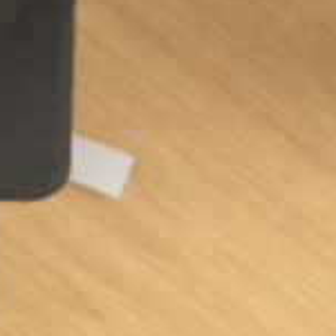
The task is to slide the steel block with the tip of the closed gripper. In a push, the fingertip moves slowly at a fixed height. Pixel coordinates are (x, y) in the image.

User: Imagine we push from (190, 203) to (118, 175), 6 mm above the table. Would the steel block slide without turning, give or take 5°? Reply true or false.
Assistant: true
